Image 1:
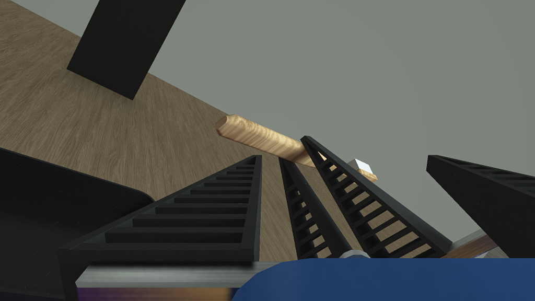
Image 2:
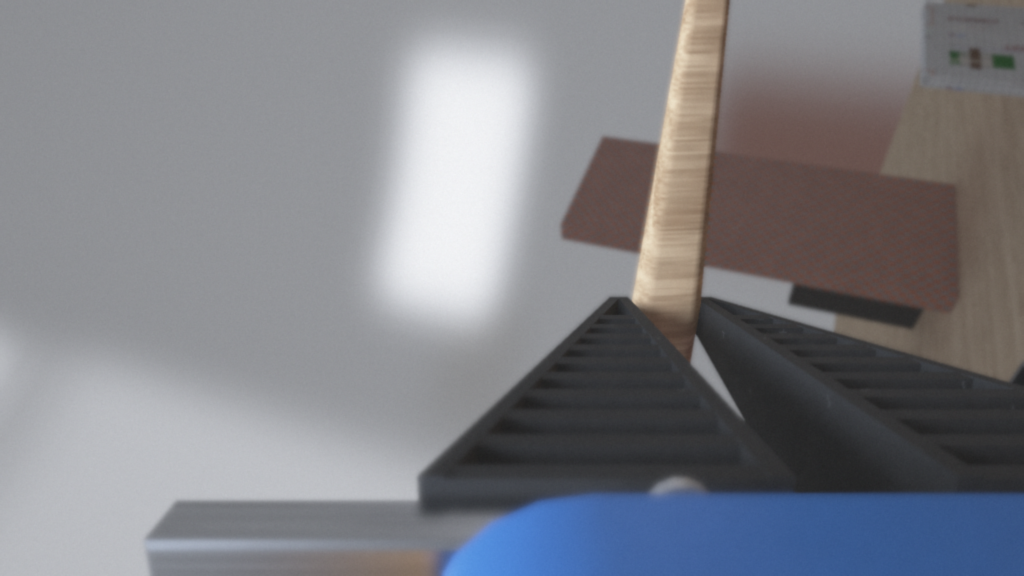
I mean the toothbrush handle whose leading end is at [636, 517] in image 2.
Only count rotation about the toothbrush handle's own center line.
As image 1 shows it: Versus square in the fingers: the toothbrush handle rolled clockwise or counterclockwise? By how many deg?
5° clockwise
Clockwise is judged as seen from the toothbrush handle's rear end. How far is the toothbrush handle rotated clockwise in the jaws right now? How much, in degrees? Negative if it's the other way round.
-5
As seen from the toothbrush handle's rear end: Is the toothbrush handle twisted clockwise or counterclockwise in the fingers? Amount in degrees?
5° counterclockwise
